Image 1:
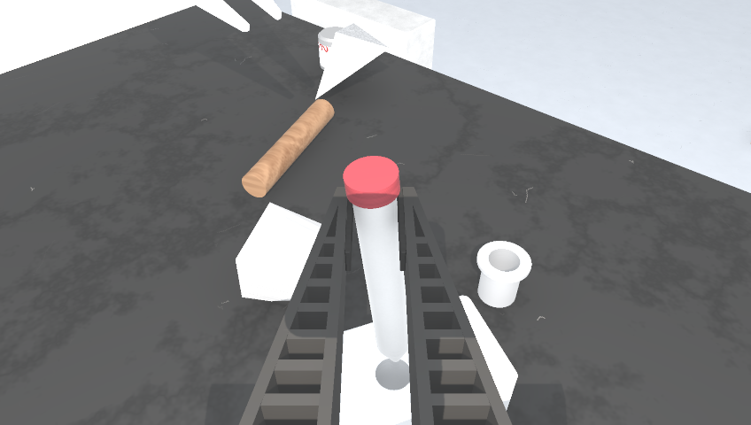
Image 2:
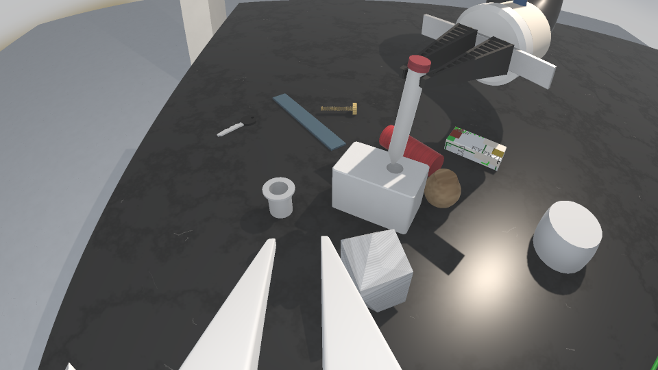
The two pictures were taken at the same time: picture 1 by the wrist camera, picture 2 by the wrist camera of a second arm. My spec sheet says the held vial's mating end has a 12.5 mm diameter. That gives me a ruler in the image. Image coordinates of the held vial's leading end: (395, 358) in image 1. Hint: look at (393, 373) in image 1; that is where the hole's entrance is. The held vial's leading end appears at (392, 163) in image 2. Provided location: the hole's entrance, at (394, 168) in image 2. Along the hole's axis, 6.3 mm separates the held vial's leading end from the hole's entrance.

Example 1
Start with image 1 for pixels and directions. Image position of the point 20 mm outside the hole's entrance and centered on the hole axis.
(394, 344)

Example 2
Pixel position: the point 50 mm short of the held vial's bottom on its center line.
(384, 276)

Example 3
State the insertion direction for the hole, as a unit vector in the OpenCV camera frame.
[0.00, 0.74, 0.67]

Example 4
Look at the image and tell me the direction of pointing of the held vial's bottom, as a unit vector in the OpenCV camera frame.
[0.10, 0.72, 0.69]

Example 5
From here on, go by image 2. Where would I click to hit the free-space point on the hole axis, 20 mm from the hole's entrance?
(397, 148)

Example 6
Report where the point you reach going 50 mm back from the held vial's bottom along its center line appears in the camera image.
(406, 112)

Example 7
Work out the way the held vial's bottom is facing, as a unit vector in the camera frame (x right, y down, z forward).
[-0.09, 0.69, 0.72]

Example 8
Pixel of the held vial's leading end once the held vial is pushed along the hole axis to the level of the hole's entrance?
(392, 168)

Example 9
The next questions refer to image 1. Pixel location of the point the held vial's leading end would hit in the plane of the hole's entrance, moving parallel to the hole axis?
(395, 367)

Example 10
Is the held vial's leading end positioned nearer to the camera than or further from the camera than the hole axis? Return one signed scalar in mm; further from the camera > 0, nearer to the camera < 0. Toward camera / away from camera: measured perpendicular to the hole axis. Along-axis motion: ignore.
2.8

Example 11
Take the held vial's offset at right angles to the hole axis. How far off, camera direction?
2.8 mm too far from the camera.

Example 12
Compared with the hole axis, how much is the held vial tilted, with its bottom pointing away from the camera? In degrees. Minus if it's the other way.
2.1

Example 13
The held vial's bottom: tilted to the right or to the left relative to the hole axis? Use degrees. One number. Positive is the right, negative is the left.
5.4

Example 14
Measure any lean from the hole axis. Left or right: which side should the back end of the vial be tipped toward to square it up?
Right

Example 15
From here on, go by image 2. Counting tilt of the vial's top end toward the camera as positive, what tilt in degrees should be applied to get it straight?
-1.9°

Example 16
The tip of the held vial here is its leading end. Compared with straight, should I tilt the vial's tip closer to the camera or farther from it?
Closer to the camera.

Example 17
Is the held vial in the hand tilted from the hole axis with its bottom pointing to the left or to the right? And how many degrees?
left, 5.5°

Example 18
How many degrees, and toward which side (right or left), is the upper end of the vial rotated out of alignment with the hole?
5.5° to the right

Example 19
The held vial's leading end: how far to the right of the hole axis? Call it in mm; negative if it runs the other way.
-2.3

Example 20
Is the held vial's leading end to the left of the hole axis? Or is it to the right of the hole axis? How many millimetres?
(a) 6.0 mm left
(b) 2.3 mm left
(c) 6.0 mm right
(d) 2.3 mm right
b
